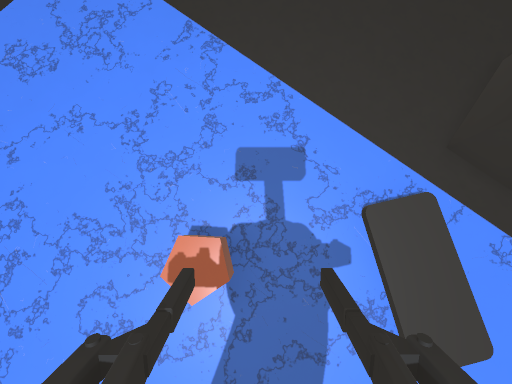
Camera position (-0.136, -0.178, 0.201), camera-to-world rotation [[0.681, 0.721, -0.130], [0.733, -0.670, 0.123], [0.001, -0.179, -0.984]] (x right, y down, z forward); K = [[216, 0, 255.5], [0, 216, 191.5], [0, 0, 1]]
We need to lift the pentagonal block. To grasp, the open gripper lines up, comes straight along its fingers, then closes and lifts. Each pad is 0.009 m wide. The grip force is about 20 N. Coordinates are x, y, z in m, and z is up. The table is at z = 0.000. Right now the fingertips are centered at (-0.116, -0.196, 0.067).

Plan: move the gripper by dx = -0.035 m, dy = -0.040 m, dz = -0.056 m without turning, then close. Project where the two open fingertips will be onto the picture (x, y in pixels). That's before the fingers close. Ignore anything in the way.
(149, 265) and (237, 265)

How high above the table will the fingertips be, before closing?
0.011 m

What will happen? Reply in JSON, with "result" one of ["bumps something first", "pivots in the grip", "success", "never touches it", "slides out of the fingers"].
{"result": "success"}
